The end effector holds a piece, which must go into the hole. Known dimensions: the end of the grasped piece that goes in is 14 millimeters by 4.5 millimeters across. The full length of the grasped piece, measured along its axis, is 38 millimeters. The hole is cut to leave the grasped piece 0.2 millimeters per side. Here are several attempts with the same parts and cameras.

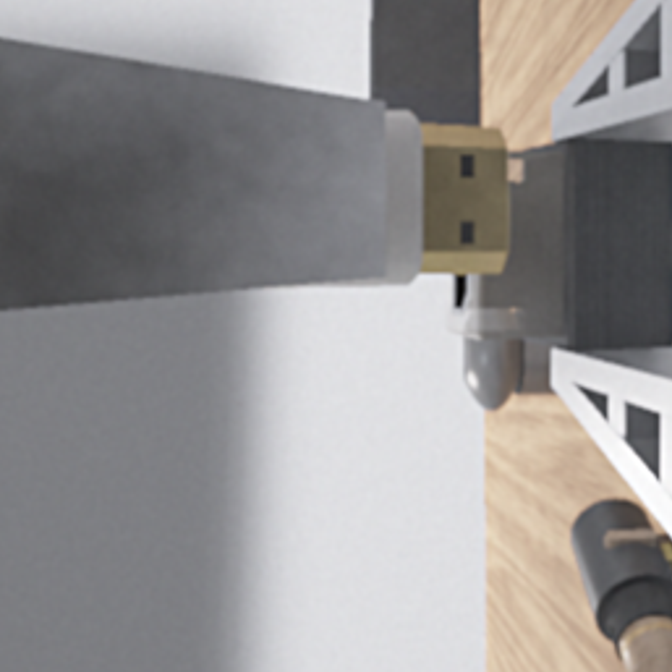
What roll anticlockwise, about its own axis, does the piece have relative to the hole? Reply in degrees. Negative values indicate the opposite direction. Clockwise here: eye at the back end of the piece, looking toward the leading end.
0

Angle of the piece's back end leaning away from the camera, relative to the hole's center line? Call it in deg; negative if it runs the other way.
0

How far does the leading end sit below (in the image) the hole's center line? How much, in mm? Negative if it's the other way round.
-4.5
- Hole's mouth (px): (461, 244)
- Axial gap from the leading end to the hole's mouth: 1.6 mm

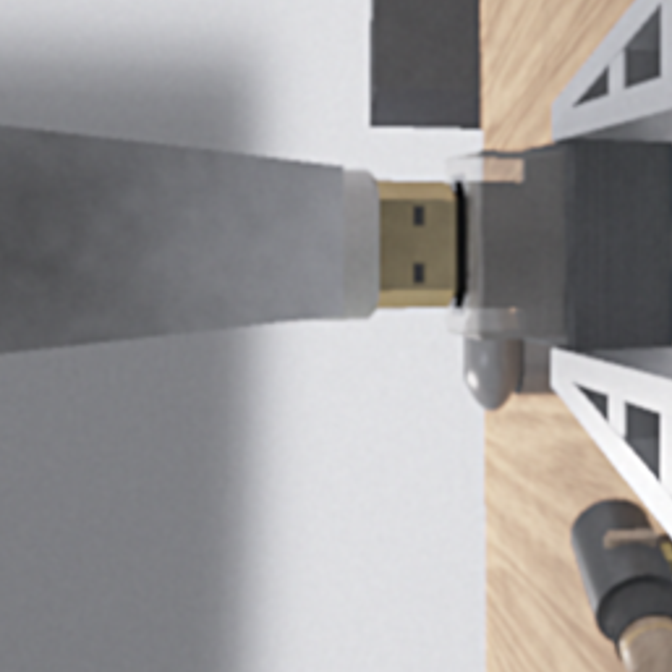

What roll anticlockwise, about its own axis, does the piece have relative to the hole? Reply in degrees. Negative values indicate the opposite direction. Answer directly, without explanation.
0

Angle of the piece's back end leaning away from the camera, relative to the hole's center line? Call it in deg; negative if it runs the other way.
0

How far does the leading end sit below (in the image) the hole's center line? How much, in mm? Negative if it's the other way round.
0.0
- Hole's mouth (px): (461, 244)
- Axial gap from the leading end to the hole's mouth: 1.4 mm

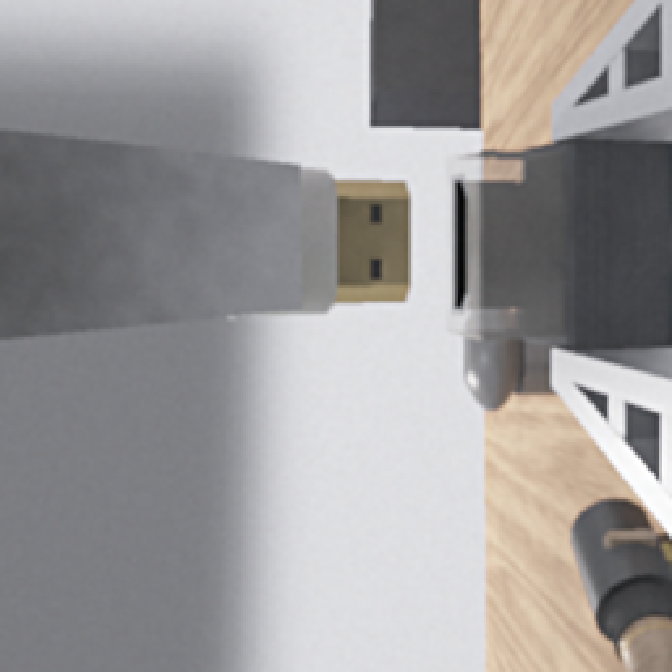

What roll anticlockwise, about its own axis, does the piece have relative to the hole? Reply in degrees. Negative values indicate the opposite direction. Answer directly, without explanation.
0

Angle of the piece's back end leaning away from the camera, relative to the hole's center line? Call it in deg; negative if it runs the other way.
-1

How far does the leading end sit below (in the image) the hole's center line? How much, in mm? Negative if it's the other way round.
-0.3
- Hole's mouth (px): (461, 244)
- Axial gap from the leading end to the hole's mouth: 4.6 mm

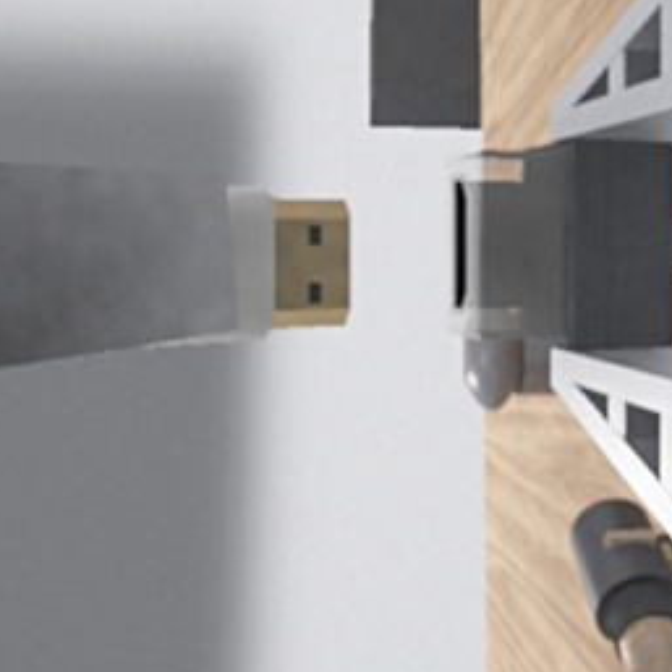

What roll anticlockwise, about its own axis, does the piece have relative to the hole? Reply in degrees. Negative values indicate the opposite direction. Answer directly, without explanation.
-1

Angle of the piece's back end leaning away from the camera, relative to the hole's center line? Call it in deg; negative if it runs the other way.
-6

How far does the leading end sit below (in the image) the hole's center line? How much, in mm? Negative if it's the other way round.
1.9
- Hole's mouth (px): (461, 244)
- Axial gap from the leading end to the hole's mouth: 12.0 mm
